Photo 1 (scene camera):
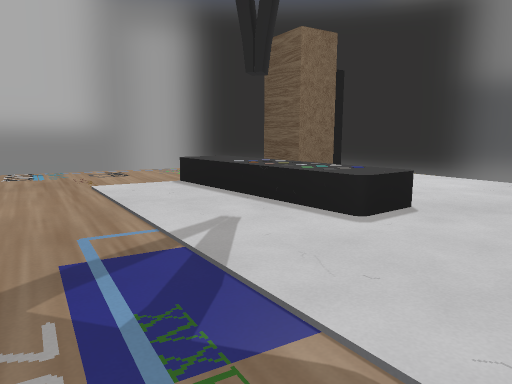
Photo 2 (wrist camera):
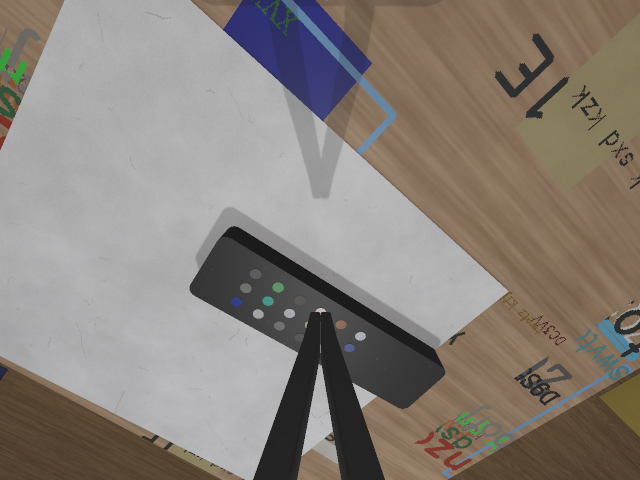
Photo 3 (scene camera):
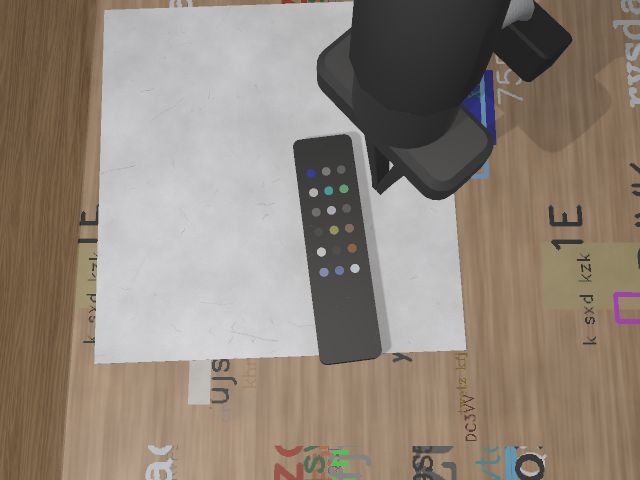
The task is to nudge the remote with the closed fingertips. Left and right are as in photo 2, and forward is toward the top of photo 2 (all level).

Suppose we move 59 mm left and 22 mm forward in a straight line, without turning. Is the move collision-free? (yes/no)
yes
